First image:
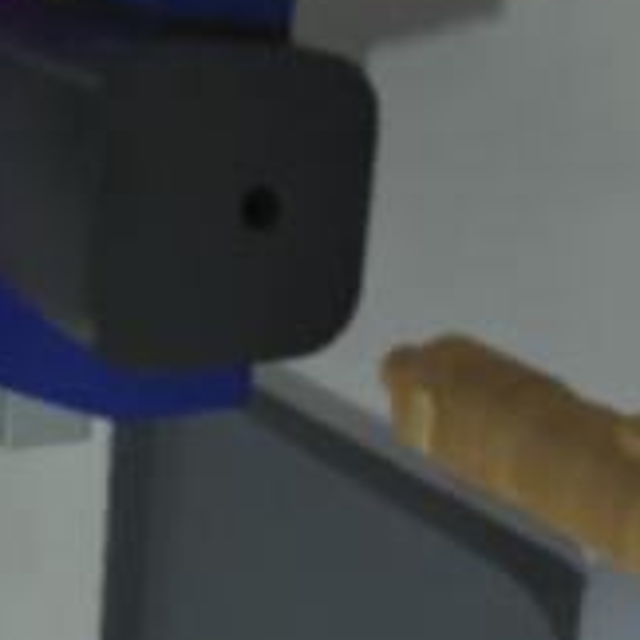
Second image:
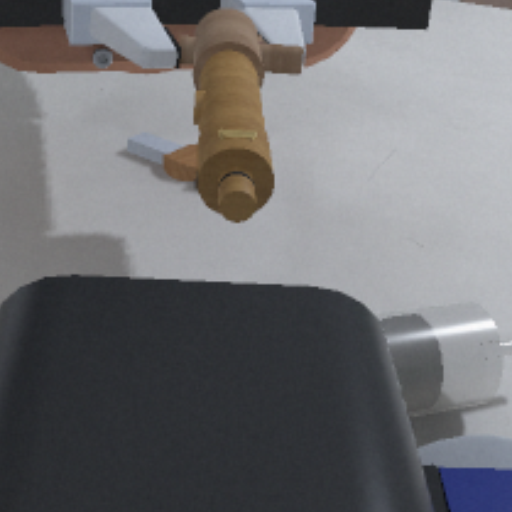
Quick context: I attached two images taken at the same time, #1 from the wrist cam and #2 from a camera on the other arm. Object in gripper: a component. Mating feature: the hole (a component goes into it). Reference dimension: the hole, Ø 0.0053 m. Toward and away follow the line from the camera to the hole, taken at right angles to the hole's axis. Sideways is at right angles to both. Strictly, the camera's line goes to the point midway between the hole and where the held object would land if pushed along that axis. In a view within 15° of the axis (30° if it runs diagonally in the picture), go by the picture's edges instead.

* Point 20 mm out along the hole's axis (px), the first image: [358, 251]
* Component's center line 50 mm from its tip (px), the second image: [228, 72]
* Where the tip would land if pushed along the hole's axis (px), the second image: [252, 396]
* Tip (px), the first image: [401, 369]
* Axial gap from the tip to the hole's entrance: 37.5 mm
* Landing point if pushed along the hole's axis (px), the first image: [213, 267]
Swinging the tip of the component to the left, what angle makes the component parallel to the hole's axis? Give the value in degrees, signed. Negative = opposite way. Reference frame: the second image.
0
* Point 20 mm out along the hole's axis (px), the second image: [183, 316]
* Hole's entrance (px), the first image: [263, 208]
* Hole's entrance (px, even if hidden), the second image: [181, 434]
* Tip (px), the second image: [237, 206]
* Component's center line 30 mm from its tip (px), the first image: [621, 488]
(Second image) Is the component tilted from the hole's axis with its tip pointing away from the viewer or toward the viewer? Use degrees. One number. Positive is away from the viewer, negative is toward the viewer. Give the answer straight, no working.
0
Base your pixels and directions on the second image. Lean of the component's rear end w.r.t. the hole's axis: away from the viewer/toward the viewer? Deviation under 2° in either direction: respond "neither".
neither
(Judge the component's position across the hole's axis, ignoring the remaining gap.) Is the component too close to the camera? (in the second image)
Yes.
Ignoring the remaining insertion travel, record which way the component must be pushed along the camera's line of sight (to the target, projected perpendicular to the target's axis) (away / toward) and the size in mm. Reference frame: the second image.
Away, 4.7 mm
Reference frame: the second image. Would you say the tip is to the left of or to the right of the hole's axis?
Right
